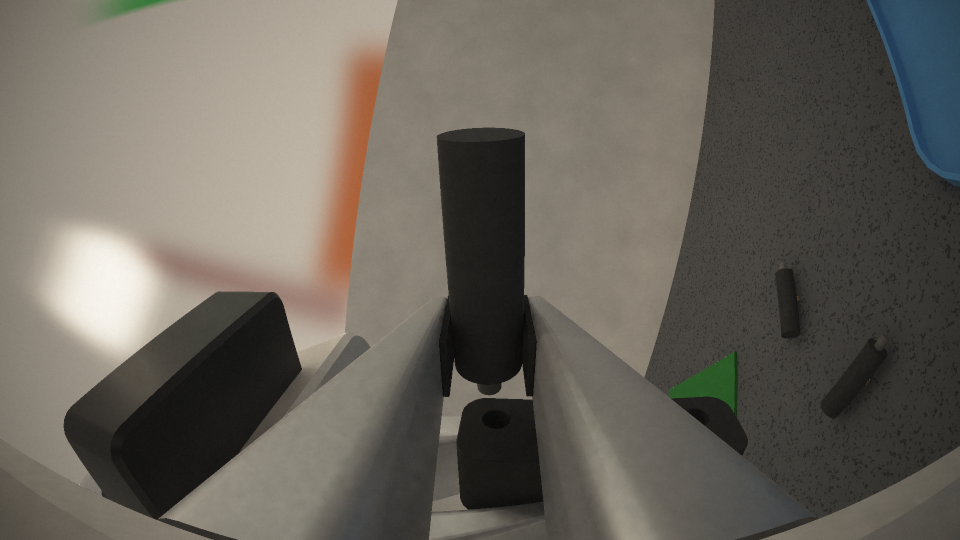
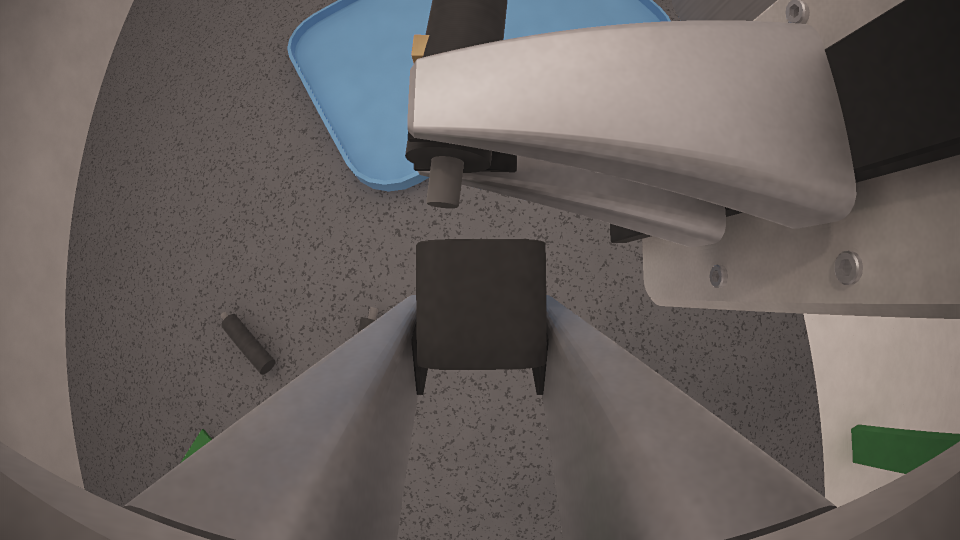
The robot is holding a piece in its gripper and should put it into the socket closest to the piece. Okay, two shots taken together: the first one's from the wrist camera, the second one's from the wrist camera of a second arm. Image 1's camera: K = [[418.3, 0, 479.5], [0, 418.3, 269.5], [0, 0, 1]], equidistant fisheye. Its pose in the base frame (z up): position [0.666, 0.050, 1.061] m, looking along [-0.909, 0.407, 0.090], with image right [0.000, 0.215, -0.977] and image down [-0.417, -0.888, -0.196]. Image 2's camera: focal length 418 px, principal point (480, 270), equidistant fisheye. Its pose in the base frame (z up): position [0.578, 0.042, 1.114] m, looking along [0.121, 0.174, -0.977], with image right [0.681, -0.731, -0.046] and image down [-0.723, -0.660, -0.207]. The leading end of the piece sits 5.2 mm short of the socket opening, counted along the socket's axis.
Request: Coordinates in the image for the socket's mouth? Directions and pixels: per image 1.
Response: (496, 418)
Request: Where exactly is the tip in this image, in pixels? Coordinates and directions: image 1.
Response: (489, 387)
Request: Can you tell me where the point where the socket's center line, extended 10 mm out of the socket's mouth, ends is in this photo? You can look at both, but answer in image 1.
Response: (497, 376)
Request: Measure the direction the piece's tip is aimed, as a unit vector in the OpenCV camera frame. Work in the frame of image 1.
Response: [0.04, 0.88, 0.47]
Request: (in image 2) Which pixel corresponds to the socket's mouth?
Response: (464, 244)
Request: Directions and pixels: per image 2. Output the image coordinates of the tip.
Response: (442, 205)
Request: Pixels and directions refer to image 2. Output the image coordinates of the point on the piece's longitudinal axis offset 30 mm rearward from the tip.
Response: (467, 21)
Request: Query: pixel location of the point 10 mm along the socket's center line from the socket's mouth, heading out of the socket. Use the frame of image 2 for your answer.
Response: (464, 174)
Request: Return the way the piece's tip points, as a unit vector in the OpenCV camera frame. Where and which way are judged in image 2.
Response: [-0.10, 0.99, -0.04]
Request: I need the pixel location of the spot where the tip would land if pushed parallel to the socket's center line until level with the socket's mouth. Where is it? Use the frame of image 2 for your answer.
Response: (442, 243)
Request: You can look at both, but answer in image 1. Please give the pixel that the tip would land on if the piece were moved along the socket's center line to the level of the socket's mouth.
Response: (489, 408)
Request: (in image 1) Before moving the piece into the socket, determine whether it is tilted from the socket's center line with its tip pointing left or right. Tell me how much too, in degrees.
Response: Right, 1°
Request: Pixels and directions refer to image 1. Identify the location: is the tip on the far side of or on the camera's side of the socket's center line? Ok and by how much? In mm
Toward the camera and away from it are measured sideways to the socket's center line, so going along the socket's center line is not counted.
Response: Far side, 3.1 mm
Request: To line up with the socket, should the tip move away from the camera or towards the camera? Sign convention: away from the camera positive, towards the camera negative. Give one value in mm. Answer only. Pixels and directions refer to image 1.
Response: -3.1
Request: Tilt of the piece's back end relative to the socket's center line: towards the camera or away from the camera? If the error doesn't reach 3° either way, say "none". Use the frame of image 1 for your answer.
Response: Towards
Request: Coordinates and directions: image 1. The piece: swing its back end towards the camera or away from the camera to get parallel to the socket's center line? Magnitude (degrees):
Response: Away, 6°
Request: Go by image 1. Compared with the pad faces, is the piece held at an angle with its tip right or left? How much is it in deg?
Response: Right, 1°
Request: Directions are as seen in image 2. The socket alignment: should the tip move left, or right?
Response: Right
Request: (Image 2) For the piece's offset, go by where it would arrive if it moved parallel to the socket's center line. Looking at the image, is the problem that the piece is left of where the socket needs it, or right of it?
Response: It's left of it.
